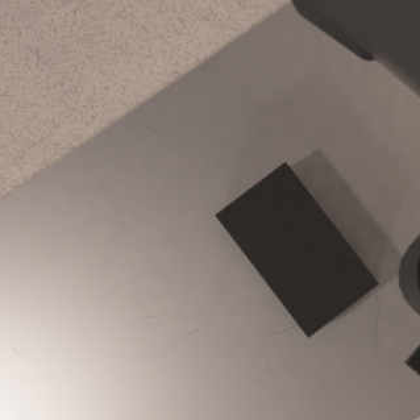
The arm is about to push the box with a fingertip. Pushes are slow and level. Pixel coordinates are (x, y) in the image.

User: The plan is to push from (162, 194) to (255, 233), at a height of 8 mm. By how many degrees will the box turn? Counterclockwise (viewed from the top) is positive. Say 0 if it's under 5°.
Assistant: 0
